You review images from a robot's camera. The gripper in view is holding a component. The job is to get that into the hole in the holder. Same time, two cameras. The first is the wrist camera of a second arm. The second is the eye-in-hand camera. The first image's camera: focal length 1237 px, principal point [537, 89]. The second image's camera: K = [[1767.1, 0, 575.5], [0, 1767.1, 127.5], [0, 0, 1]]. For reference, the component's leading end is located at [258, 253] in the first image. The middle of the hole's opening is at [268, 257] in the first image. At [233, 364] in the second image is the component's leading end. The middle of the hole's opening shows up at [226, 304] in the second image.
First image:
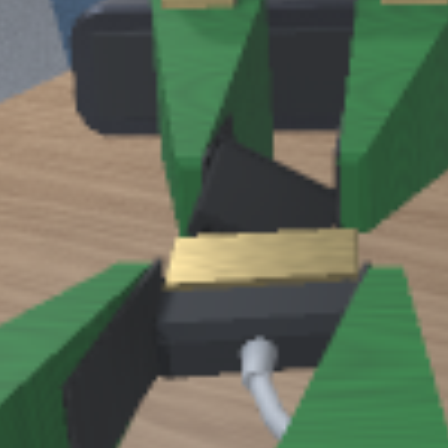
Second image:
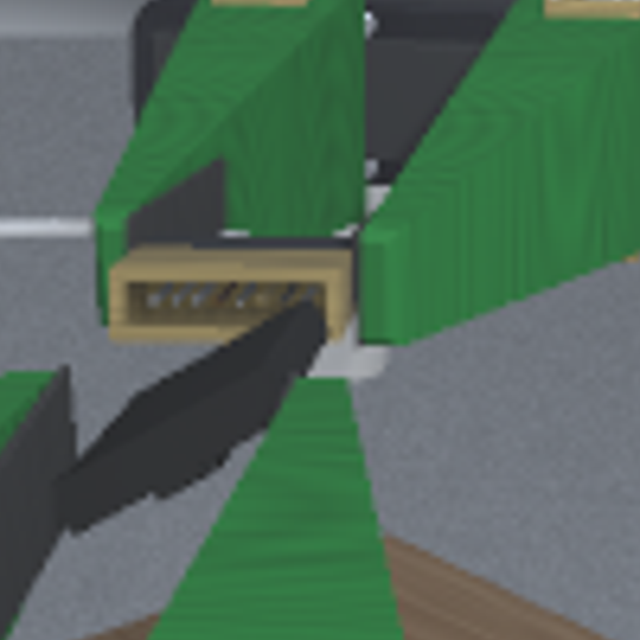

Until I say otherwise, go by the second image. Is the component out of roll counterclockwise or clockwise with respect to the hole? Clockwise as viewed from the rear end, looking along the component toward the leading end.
Counterclockwise
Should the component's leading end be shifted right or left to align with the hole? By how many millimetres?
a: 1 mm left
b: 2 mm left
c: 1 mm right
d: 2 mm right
b
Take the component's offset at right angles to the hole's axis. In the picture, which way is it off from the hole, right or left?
right
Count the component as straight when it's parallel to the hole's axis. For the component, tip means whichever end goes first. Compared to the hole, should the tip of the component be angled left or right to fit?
Left.
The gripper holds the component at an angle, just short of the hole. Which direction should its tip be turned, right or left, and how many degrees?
Left, 2 degrees
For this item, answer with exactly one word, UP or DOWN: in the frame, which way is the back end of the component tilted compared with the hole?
DOWN
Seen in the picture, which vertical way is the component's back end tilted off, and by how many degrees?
Down, 3°
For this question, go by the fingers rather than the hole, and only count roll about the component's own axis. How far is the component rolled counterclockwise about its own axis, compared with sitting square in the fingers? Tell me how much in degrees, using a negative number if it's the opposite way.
31
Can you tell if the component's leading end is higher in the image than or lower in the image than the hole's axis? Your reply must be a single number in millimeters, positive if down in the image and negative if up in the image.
5
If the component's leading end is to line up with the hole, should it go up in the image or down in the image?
Up
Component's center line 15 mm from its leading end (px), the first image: [268, 210]
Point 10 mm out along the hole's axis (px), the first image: [272, 224]
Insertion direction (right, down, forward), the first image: [0.14, 0.41, -0.90]
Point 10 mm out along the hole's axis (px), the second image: [209, 323]
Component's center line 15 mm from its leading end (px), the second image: [201, 406]
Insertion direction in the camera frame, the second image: [-0.02, -0.10, 0.99]
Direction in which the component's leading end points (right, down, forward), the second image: [0.02, -0.16, 0.99]
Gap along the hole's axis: 9 mm
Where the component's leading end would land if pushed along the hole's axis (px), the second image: [247, 345]
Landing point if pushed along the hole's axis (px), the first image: [254, 285]
